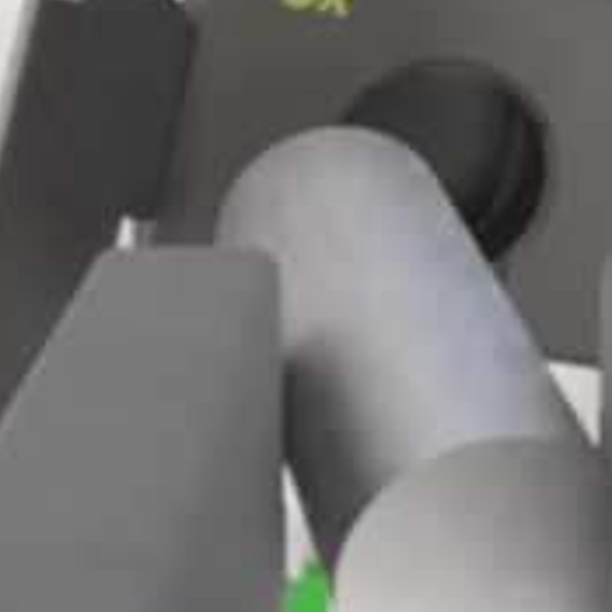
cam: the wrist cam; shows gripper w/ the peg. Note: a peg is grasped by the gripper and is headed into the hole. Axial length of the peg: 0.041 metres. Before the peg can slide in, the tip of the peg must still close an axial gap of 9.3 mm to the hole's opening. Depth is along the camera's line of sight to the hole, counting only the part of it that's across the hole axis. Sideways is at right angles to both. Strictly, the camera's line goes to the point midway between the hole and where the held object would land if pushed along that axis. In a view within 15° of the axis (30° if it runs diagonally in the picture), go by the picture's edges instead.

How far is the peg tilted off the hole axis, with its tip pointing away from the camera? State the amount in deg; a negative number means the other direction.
-7
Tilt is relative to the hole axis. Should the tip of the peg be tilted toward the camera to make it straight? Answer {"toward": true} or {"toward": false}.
{"toward": false}
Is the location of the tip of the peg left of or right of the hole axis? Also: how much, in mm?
left, 9 mm
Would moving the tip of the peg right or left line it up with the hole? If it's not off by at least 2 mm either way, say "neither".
right
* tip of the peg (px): (332,234)
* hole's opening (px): (438,179)
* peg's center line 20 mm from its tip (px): (397,375)
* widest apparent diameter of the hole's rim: 229 px
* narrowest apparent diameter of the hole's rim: 211 px
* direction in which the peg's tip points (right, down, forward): [-0.25, -0.44, 0.86]
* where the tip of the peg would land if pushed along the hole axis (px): (314,192)
